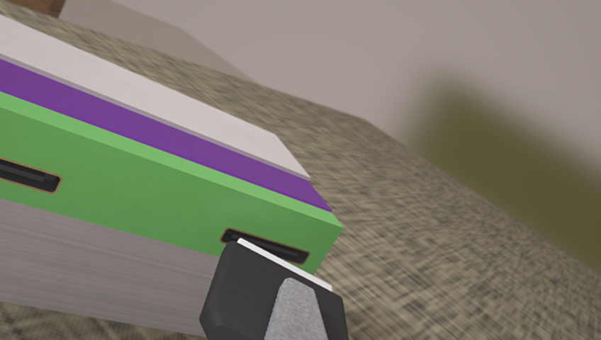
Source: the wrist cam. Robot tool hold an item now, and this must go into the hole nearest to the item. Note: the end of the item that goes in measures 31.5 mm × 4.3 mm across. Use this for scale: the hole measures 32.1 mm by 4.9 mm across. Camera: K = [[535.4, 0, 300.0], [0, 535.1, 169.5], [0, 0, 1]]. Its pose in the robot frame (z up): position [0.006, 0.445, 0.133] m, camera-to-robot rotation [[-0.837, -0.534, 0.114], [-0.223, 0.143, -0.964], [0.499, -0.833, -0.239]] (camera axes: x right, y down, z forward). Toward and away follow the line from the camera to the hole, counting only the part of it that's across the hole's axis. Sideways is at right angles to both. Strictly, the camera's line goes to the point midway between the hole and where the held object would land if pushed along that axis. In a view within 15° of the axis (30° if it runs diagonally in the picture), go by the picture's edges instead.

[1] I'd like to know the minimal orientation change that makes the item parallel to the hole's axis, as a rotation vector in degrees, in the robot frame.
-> [0, 0, 25]
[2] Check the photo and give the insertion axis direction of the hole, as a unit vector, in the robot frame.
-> [0.64, -0.77, 0.00]
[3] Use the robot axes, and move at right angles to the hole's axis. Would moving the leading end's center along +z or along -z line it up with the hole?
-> -z
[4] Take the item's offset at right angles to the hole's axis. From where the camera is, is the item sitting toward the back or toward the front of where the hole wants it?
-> front
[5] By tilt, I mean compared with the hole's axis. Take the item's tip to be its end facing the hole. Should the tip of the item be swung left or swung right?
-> It should be swung left.
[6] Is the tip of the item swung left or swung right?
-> It's swung right.
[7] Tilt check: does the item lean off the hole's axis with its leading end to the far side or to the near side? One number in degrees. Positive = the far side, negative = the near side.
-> +21
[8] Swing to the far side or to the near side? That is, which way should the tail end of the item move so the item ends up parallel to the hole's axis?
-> far side
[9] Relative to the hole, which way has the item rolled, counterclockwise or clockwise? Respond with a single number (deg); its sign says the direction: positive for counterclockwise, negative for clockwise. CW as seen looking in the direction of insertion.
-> 0
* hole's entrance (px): (266, 247)
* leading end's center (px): (283, 267)
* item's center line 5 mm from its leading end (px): (283, 275)
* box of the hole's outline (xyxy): [219, 227, 309, 264]
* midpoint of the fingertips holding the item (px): (283, 310)
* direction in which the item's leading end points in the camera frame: [0.00, -0.26, 0.96]
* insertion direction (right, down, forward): [-0.37, -0.45, 0.81]
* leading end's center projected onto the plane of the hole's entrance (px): (268, 240)
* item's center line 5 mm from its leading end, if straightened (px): (289, 278)
